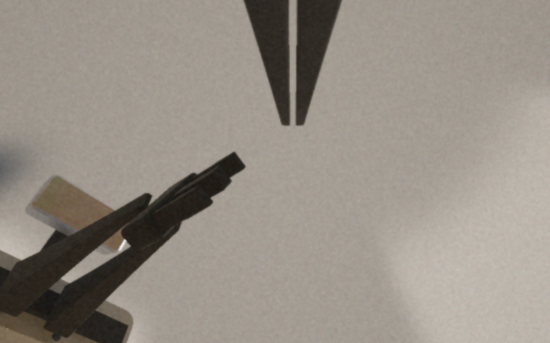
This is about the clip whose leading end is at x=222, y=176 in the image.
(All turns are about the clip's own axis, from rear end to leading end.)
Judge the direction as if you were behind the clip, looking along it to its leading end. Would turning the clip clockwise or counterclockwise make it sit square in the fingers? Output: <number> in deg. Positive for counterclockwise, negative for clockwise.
-20
